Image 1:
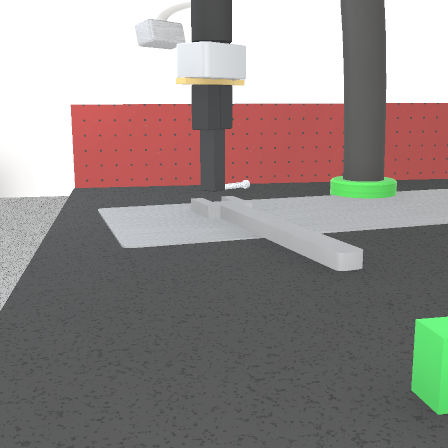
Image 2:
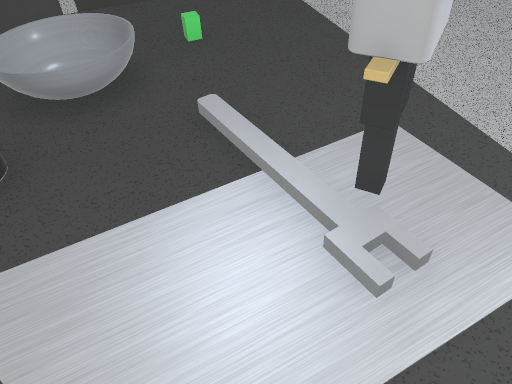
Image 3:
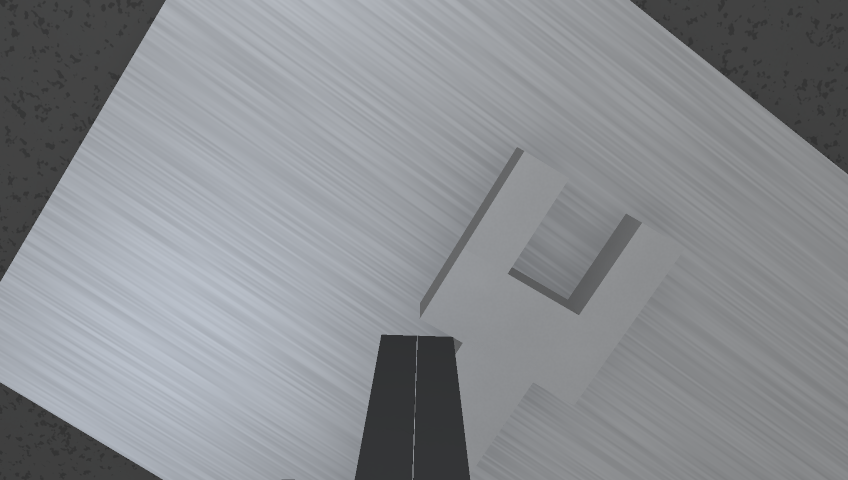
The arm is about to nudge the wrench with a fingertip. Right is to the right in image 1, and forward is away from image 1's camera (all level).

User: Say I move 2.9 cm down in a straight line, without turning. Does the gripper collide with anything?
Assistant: Yes.
